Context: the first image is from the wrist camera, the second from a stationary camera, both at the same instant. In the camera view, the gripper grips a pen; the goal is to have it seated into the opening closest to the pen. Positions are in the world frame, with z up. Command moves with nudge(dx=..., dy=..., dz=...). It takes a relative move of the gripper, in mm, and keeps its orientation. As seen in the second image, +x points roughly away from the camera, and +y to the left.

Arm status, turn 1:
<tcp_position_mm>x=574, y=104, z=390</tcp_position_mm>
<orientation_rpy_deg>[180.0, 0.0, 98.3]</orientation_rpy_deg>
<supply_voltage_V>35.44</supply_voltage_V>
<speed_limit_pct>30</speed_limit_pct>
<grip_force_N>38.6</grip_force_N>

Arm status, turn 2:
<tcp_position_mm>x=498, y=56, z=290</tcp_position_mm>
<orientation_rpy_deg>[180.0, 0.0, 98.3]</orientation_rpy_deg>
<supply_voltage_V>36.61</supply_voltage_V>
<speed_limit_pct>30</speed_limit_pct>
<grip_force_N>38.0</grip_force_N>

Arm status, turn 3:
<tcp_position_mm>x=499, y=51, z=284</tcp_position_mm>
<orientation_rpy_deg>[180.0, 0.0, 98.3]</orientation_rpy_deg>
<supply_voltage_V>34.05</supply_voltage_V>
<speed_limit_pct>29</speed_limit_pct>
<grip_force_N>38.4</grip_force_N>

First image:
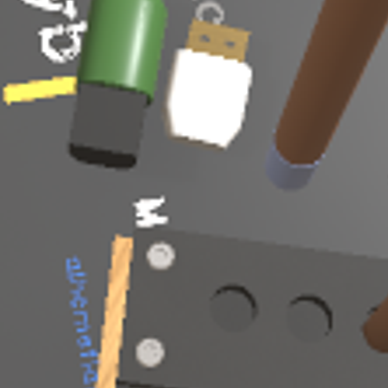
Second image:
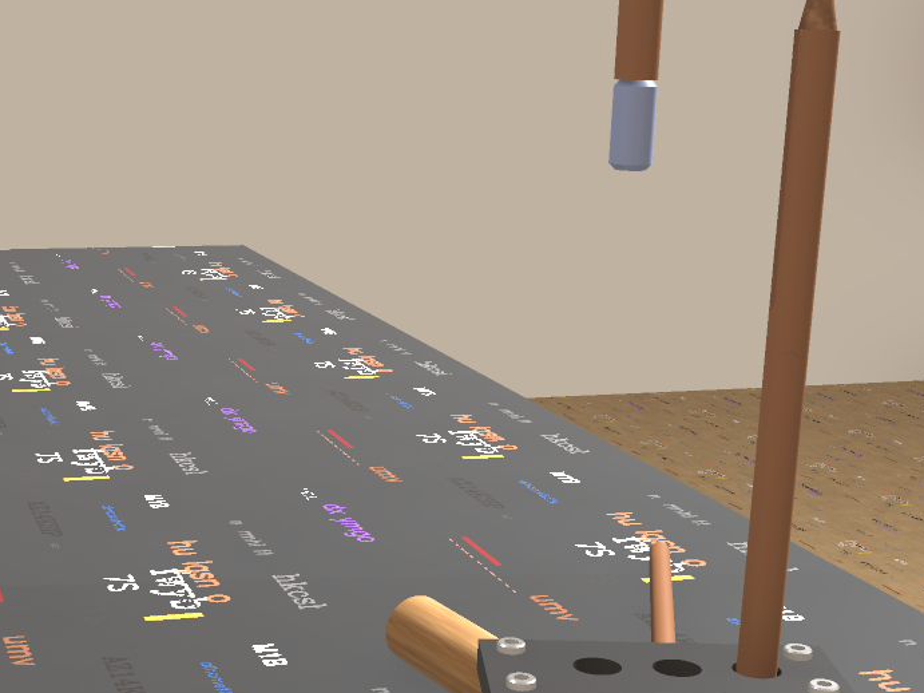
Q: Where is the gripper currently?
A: x=499, y=51, z=284
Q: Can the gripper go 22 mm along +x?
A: nudge(dx=22, dy=0, dz=0)
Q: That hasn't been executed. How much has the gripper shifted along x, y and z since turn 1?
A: x=-75, y=-53, z=-106
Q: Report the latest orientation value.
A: [180.0, 0.0, 98.3]
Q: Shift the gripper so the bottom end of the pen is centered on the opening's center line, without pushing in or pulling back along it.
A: nudge(dx=-4, dy=0, dz=0)
